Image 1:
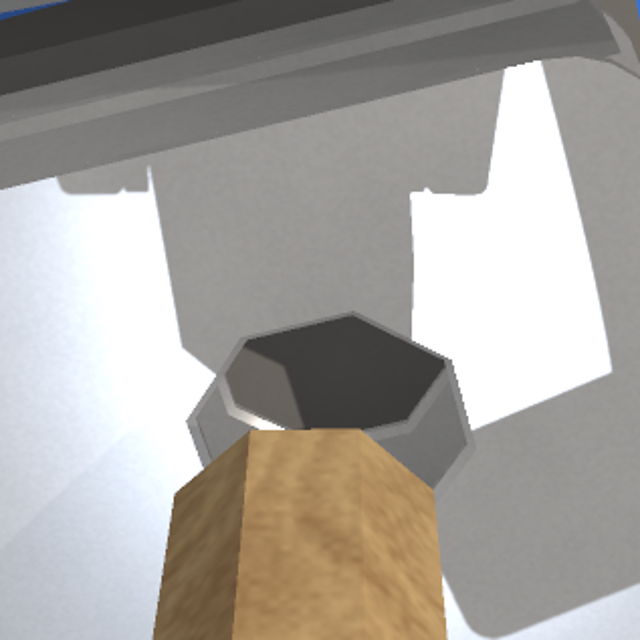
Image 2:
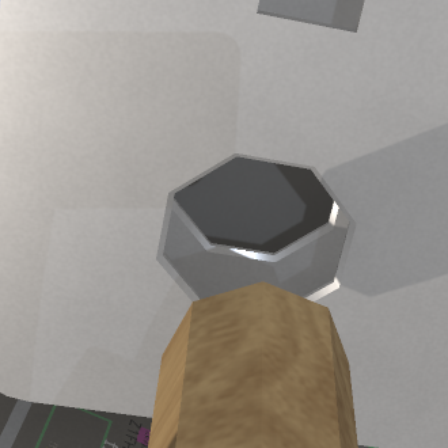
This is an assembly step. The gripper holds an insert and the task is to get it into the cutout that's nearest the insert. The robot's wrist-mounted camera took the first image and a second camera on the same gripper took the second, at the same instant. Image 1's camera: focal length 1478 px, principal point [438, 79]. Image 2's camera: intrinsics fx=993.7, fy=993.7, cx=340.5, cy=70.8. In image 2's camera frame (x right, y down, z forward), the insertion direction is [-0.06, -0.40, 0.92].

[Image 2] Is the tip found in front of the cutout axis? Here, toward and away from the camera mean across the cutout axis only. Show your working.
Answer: Image 2: tip at [256, 359], cutout at [256, 241]
Image 1: tip at [304, 534], cutout at [333, 435]
Let g be the gap along the axis, d the offset away from image 2's camera, and s the offset to the right in image 2
s ≈ 0.4 mm
In image 2 it looks 16.8 mm out along the axis: 0.55 g + 0.84 d = 16.8
In image 1 it looks 9.4 mm out along the axis: 0.6 g - 0.73 d + 0.34 s = 9.4
Solving: g = 22.1 mm, d = 5.5 mm
So: no
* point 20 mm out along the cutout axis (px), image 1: [332, 557]
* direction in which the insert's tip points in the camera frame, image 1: [-0.06, -0.40, 0.92]
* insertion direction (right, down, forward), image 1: [-0.06, -0.40, 0.92]
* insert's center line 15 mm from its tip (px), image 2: [254, 434]
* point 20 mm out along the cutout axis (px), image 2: [254, 318]
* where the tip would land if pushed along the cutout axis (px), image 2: [258, 270]
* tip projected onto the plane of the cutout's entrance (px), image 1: [308, 400]
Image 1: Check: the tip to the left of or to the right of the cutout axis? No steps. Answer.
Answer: left
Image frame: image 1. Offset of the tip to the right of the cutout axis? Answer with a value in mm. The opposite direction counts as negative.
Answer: -2.8
